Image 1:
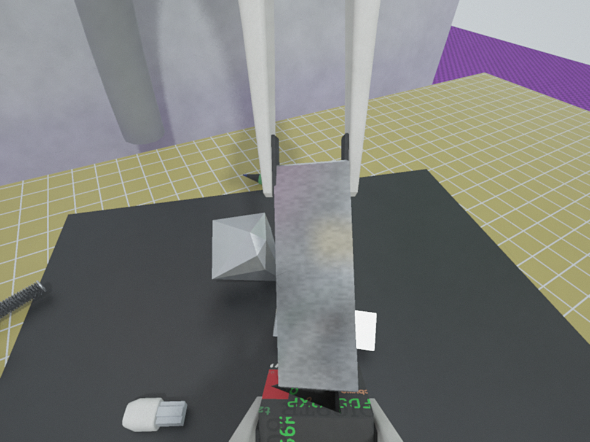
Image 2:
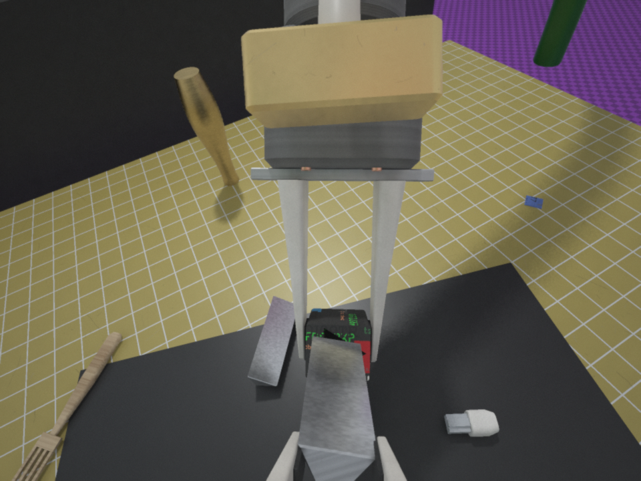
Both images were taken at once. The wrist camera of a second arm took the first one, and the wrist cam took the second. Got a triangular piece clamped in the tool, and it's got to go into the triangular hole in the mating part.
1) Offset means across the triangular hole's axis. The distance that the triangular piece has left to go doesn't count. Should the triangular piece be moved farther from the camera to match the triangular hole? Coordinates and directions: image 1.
Yes
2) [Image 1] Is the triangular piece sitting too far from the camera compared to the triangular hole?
No
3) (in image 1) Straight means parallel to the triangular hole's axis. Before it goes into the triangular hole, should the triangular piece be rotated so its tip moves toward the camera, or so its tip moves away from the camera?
It should be rotated so its tip moves away from the camera.
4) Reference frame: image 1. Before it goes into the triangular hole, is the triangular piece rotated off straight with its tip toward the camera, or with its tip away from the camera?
It's rotated with its tip toward the camera.
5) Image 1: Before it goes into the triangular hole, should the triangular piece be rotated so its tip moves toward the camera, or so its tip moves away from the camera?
It should be rotated so its tip moves away from the camera.
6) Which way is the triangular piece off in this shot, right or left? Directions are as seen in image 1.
It's off to the right.
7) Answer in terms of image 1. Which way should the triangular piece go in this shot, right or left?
It should go left.
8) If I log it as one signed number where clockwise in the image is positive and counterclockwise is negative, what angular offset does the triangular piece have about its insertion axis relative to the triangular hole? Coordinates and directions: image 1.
-22°
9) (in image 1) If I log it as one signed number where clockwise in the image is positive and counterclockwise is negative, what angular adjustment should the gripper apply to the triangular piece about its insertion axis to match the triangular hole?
22°
